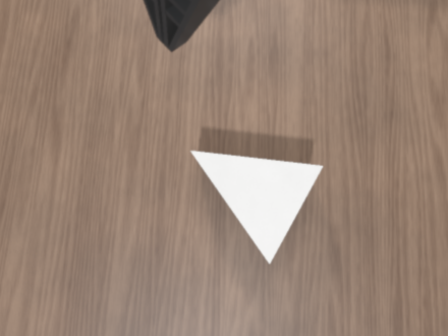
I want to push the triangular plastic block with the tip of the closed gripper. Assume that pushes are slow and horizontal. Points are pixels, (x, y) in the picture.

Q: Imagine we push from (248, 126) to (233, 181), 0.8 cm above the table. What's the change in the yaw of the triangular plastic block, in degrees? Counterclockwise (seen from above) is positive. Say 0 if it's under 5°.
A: 15
